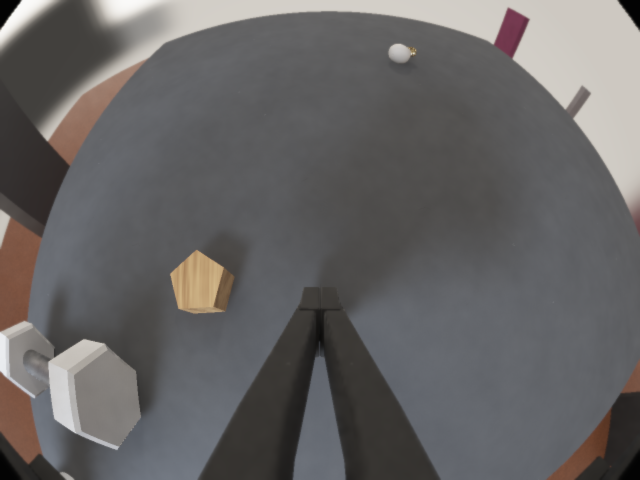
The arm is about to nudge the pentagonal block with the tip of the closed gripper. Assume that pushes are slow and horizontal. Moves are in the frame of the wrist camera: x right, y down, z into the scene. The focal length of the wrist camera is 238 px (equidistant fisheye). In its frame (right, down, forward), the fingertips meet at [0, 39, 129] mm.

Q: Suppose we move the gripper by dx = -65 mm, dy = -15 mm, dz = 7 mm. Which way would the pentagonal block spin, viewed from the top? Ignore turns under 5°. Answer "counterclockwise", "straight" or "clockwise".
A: counterclockwise
